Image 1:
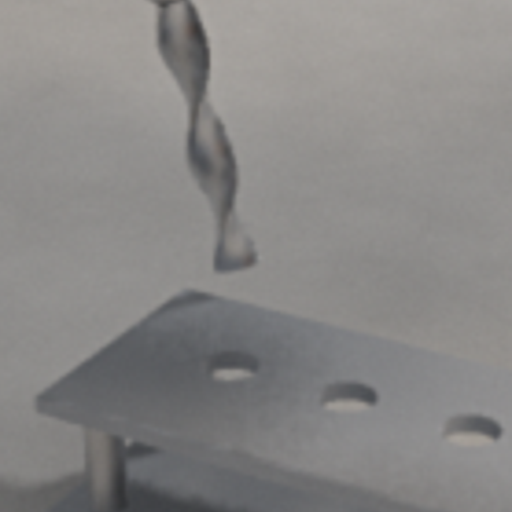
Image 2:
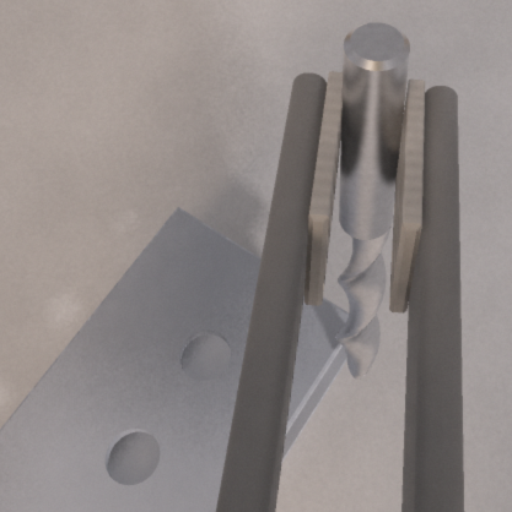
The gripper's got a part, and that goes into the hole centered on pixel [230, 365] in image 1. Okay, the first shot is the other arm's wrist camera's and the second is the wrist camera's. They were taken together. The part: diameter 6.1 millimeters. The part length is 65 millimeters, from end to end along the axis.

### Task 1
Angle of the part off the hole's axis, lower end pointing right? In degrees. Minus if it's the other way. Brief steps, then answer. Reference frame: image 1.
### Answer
Lower end at (237, 266)
30 mm back along its center line: (182, 43)
If it were straight, that would be at (231, 36)
The difference has a component of 48.9 px left
At about 8.47 px/mm, that's 48.9 / 8.47 = 5.8 mm
Its back end leans asin(5.8 / 30) = 11° that way, so its lower end points right
Answer: 11
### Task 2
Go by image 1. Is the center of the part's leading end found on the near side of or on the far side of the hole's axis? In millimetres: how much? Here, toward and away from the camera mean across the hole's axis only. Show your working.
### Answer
Image 1: lower end at (237, 266), hole at (230, 365)
Image 2: lower end at (356, 359), hole at (205, 354)
Let g be the gap along the axis, d the offset away from image 1's camera, and s the offset to the right in image 1
s ≈ 1.2 mm
In image 1 it looks 12.6 mm out along the axis: 0.88 g + 0.47 d = 12.6
In image 2 it looks 19.0 mm across the axis (right is positive): 0.91 d - 0.41 s = 19.0
Solving: g = 2.9 mm, d = 21.4 mm
Answer: Far side, 21.4 mm
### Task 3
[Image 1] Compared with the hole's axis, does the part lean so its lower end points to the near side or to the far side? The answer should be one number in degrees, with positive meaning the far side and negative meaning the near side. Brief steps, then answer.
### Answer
If it were straight, the part would be seen about 64° from end-on
It's seen about 64° from end-on
Its back end leans 64 - 64 = 0°
Answer: 0
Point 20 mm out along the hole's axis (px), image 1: (225, 210)
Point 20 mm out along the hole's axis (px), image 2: (190, 313)
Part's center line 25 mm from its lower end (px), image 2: (362, 268)
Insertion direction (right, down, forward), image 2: [-0.09, 0.51, 0.86]
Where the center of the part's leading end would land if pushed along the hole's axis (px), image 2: (355, 364)
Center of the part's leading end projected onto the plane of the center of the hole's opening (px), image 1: (237, 285)
